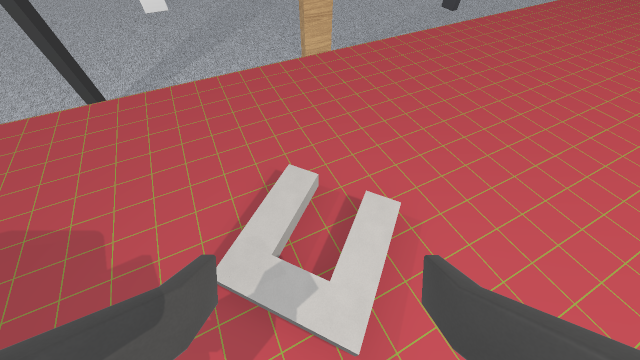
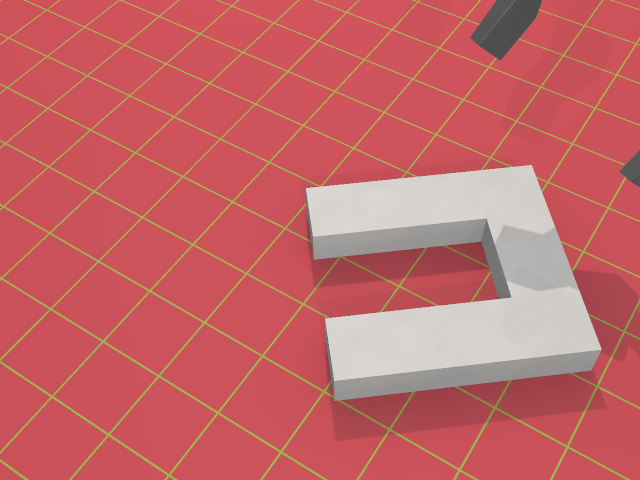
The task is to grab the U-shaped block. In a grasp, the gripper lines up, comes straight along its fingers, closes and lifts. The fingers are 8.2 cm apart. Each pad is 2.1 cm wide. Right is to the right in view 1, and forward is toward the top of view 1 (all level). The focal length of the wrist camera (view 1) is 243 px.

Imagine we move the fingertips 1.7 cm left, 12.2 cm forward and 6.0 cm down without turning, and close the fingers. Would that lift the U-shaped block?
No
